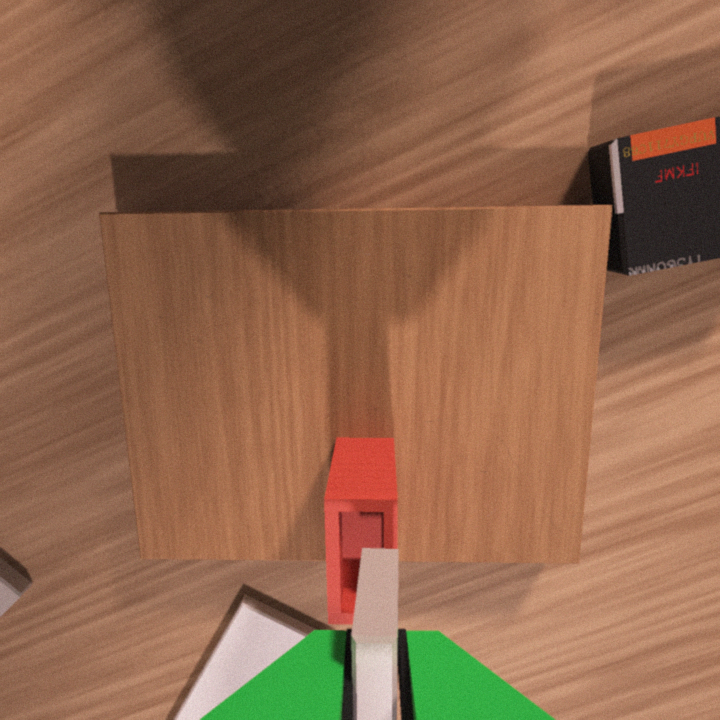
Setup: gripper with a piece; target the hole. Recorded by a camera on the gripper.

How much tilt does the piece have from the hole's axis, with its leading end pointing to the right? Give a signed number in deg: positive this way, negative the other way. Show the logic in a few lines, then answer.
Leading end at [380, 596]
20 mm back along its center line: [375, 680]
If it were straight, that would be at [380, 679]
The difference has a component of 5.1 px to the left
At about 6.54 px/mm, that's 5.1 / 6.54 = 0.8 mm
Its tail end leans asin(0.8 / 20) = 2° that way, so its leading end points to the right
Answer: 2
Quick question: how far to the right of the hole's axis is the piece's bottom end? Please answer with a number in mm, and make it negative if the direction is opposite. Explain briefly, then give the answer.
Leading end at [380, 596], hole at [361, 563]
Gap along the axis ≈ 9.7 mm
Pushed straight in, it lands at [380, 565]
Its miss has a component of 18.9 px to the right
Scale that way ≈ 4.91 px/mm
Offset = 18.9 / 4.91 = 3.8 mm
Answer: 3.8
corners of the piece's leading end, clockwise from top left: [366, 549], [394, 550], [394, 641], [367, 639]
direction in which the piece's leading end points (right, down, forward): [0.08, -0.25, 0.96]
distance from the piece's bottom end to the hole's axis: 3.9 mm
